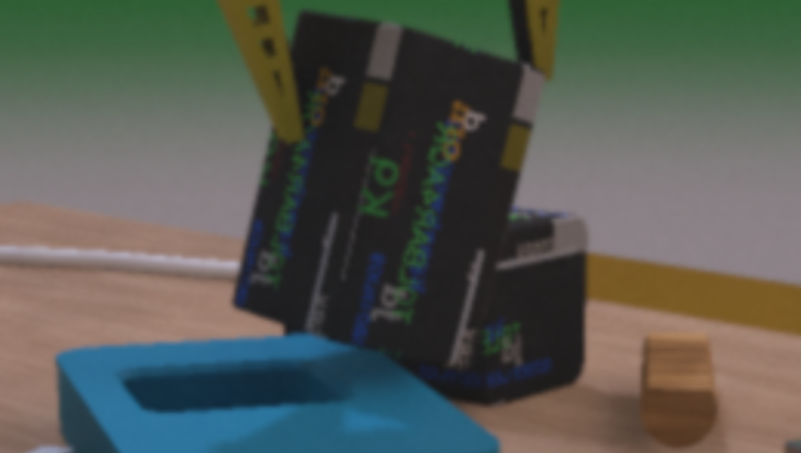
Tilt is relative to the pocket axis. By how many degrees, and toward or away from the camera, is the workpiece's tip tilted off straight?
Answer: 7 degrees, toward the camera.
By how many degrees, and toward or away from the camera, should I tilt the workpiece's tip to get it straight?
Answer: 7 degrees, away from the camera.
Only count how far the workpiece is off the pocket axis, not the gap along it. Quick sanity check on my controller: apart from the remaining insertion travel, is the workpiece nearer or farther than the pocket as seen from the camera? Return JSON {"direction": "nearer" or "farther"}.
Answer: {"direction": "farther"}
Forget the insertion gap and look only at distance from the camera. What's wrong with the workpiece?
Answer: Too far from the camera.
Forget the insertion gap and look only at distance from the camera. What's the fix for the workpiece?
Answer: Move it toward the camera.
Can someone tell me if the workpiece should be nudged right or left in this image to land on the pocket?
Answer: It should be nudged left.
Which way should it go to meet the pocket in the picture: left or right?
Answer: Left
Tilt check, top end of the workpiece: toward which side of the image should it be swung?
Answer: Left
